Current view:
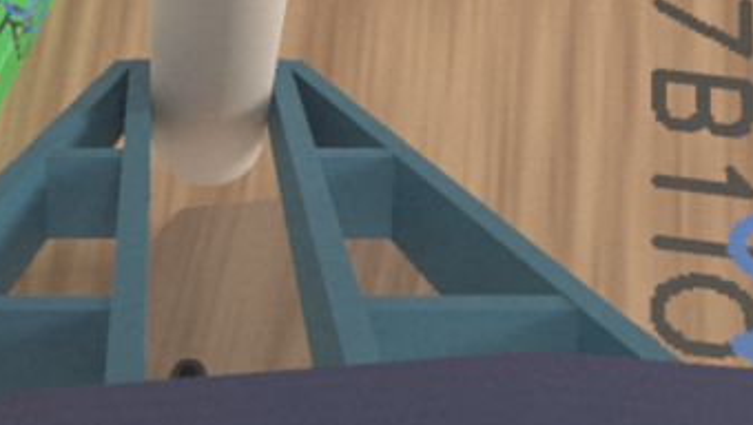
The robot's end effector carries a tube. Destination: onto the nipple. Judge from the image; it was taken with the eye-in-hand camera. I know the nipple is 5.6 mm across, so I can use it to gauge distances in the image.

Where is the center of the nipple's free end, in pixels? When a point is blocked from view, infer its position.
(189, 375)
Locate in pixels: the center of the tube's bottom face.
(207, 133)
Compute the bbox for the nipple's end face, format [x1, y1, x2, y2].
[171, 358, 207, 393]
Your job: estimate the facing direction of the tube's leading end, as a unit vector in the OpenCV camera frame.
[0.00, 0.42, 0.91]
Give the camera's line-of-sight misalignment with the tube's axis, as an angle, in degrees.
20.8°
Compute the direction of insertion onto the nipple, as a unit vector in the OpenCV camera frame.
[0.00, 0.42, 0.91]
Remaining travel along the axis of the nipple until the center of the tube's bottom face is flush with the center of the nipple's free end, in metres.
Hard to tell from nearly end-on: roughly 0.0310 to 0.0520 m. A look from the side would help.
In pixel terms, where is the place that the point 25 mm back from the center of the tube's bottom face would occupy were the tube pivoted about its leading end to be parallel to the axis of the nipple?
(215, 29)
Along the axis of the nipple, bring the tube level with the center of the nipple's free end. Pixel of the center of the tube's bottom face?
(197, 263)
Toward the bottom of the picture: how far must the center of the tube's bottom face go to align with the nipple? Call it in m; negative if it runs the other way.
0.0141
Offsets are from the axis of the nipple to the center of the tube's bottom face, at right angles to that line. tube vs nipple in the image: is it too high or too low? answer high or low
high
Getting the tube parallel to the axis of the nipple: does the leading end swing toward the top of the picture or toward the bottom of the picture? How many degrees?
0.0°
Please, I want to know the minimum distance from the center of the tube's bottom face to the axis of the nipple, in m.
0.0142 m
